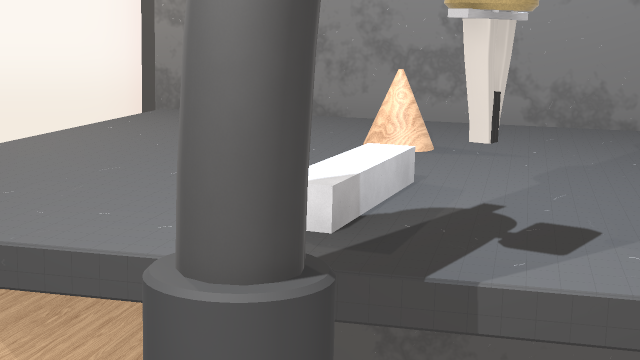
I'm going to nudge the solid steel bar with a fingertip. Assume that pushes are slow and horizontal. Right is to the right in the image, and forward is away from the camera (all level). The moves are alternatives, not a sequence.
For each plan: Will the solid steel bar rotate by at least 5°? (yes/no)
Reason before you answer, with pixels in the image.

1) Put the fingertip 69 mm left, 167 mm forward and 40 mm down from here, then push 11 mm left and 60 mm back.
Center of mass: (352, 181)
Path: (372, 160) to (364, 170)
Looking along the push, its line passes 1 mm right of the center of mass.
That leaves almost no lever to turn it.
Answer: no

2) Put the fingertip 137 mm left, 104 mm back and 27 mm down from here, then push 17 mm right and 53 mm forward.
Center of mass: (352, 181)
Path: (286, 201) to (315, 187)
The line of the push goes through the center of mass.
That leaves almost no lever to turn it.
Answer: no
